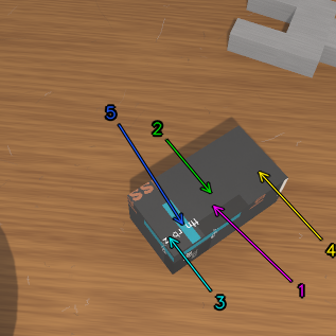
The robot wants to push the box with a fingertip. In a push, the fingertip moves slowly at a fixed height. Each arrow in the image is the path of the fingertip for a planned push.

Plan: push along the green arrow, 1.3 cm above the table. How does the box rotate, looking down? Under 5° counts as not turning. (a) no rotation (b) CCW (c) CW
c
